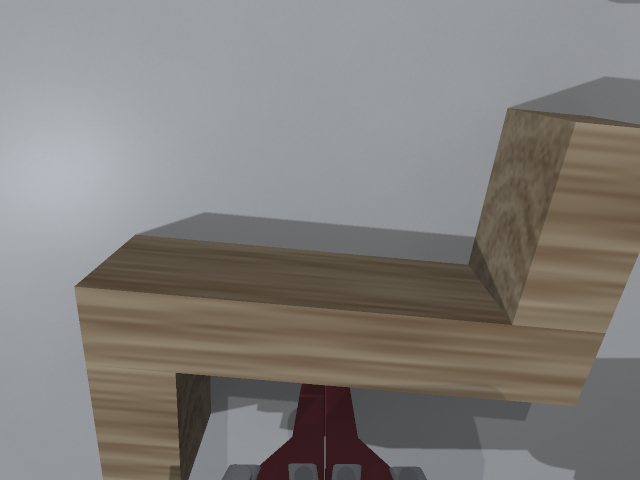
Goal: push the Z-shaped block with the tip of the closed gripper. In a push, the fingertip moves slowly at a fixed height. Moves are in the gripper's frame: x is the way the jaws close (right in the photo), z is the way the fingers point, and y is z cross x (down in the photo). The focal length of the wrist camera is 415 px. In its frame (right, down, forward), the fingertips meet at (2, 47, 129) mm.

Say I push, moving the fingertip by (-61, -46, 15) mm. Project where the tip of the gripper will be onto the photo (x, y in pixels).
(101, 246)

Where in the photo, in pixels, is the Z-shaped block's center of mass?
(336, 313)

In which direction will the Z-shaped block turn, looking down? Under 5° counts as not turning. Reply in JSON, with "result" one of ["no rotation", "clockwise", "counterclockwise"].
{"result": "clockwise"}

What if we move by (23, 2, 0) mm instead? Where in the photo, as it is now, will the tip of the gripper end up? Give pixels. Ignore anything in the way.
(400, 393)

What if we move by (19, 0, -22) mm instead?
(394, 466)
